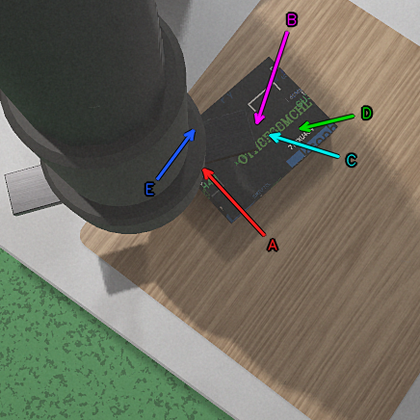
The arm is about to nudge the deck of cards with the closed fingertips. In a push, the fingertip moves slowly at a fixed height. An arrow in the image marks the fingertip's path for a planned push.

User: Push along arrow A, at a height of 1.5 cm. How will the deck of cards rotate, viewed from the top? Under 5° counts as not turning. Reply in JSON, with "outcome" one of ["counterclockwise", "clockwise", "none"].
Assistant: {"outcome": "clockwise"}
